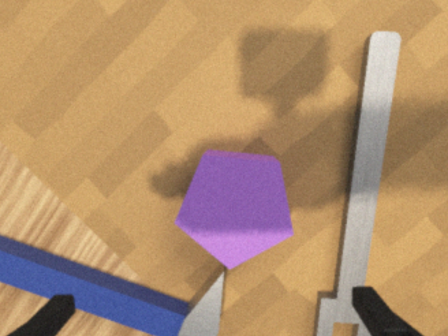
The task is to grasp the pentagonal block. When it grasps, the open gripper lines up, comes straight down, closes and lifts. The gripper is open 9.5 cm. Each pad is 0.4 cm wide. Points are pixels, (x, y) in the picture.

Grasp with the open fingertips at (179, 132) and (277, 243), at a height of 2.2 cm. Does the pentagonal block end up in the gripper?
Yes
